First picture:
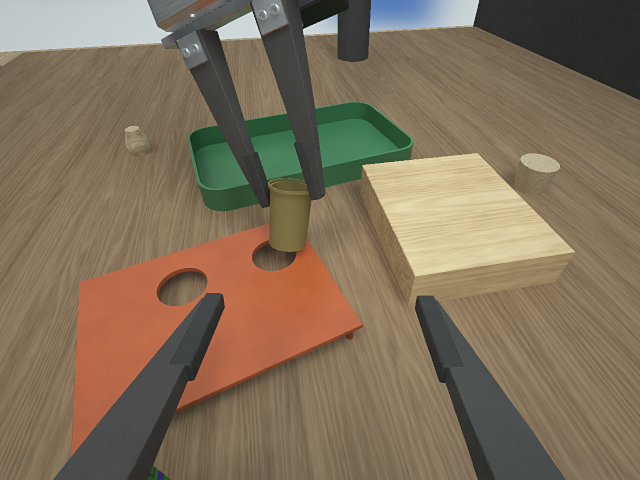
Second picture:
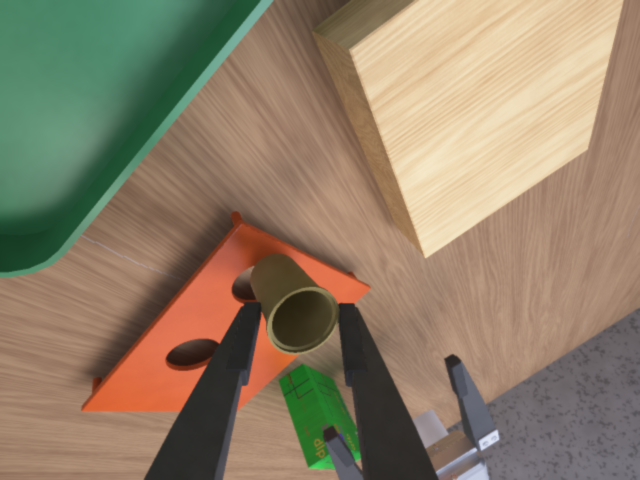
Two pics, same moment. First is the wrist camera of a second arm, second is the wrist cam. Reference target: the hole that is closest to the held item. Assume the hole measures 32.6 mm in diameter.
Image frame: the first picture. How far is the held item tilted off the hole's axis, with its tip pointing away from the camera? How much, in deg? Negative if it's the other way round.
-17
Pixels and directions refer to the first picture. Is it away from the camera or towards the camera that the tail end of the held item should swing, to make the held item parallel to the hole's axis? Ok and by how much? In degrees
17 degrees towards
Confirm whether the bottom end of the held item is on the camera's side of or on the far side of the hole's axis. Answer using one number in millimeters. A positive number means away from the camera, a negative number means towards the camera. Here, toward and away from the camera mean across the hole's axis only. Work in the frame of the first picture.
4.2
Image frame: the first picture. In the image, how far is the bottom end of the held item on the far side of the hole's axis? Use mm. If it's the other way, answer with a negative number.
4.2
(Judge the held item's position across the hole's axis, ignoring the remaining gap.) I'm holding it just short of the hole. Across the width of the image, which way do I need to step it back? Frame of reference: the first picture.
To the left.
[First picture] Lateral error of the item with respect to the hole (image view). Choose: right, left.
Right
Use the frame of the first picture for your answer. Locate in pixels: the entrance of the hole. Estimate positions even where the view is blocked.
(274, 254)
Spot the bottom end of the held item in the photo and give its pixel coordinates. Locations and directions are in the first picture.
(287, 243)
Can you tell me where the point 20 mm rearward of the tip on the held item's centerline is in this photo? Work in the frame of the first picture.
(289, 218)
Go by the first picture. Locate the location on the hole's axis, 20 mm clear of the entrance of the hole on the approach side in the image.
(270, 234)
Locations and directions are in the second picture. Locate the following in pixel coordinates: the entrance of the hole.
(260, 284)
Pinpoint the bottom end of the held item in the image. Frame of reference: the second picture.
(275, 276)
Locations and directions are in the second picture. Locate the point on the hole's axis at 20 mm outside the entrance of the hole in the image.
(271, 312)
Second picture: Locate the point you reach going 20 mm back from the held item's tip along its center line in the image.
(286, 294)
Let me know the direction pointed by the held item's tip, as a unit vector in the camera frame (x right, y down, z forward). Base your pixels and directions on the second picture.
[-0.37, -0.34, 0.86]
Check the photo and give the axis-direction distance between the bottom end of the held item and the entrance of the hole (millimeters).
5.2
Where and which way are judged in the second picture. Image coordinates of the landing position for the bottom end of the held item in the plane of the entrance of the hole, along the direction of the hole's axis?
(272, 270)
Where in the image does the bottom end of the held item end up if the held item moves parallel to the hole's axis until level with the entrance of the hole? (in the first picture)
(288, 248)
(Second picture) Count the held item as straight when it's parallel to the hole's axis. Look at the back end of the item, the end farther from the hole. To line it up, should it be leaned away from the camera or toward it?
Away
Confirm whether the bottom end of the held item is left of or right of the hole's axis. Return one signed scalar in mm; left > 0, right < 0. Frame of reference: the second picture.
-8.8
